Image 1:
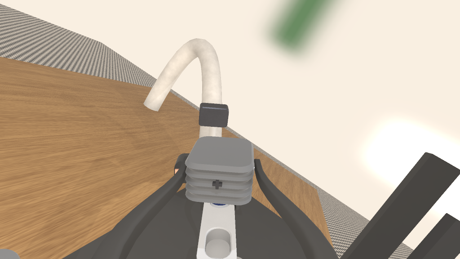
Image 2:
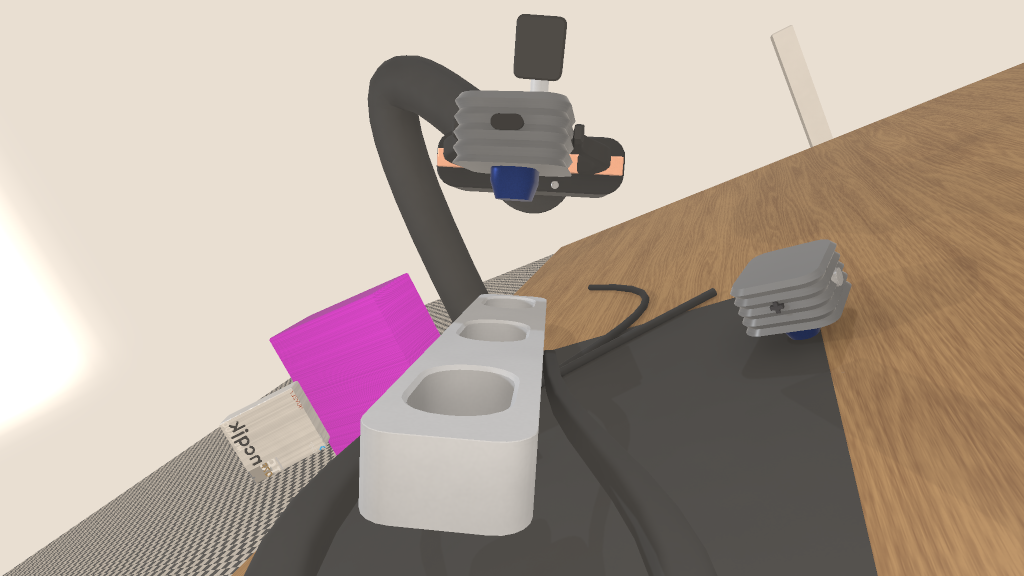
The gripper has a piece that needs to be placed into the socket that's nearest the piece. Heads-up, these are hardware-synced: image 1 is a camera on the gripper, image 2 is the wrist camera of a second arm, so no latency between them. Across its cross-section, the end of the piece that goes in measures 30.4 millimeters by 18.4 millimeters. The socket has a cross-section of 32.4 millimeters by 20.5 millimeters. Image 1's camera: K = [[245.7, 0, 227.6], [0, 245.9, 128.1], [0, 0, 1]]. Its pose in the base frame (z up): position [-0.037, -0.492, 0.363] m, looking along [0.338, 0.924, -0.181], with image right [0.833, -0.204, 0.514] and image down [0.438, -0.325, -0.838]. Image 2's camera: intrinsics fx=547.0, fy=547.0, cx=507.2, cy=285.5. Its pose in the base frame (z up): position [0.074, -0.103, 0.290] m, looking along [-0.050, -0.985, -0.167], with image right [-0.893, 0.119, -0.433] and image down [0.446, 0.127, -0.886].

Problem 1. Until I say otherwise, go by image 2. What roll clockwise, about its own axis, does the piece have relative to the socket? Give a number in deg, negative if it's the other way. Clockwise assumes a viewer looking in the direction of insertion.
5
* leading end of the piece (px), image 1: (220, 196)
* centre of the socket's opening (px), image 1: (218, 241)
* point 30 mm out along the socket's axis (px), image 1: (219, 210)
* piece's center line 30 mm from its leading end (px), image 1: (221, 160)
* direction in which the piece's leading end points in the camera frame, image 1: [-0.04, 0.95, 0.32]
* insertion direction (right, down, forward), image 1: [-0.04, 0.95, 0.32]
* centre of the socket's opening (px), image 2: (509, 301)
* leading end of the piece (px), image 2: (513, 199)
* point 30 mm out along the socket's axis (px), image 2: (513, 231)
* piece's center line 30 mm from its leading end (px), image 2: (518, 126)
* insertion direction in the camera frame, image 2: [-0.06, 0.99, 0.12]
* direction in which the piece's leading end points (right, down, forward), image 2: [-0.06, 0.99, 0.12]
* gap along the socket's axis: 43.4 mm
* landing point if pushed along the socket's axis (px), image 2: (508, 301)
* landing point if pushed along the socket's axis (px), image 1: (218, 241)
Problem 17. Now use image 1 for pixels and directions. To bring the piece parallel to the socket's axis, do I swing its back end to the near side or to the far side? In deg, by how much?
0 degrees
